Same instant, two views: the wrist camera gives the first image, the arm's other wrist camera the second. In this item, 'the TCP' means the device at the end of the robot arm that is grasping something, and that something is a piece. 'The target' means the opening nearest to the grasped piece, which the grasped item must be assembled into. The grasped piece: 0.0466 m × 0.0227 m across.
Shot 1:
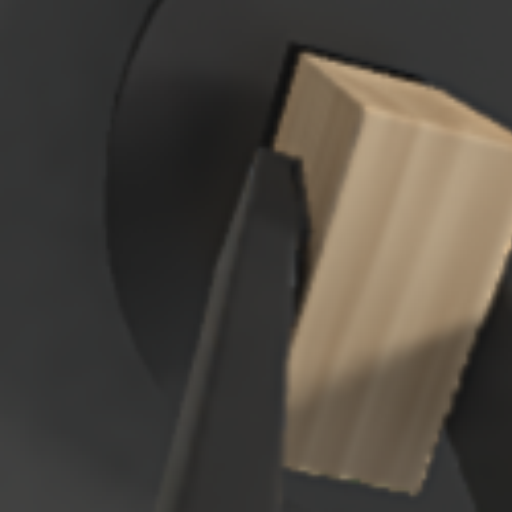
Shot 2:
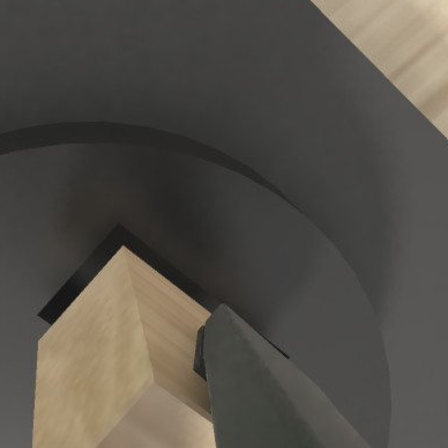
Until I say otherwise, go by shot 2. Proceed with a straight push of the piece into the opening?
Yes. It's lined up and straight, so guide it straight in.
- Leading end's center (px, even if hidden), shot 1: (326,211)
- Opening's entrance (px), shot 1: (315,195)
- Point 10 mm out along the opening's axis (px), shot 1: (325,211)
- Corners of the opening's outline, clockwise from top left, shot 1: (289,41), (424,77), (339,335), (212,306)
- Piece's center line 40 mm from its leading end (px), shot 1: (382,299)
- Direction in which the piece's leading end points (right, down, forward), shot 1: [-0.08, -0.32, 0.94]
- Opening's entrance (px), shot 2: (169,337)
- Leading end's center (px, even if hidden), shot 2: (176,362)
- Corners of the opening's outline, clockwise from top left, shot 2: (118,222), (289,357), (215,440), (36,315)
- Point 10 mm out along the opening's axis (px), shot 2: (177,362)
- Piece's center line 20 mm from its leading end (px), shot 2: (195,424)
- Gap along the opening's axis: 10.0 mm
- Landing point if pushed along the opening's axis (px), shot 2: (169,337)
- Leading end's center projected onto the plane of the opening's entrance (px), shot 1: (315,195)
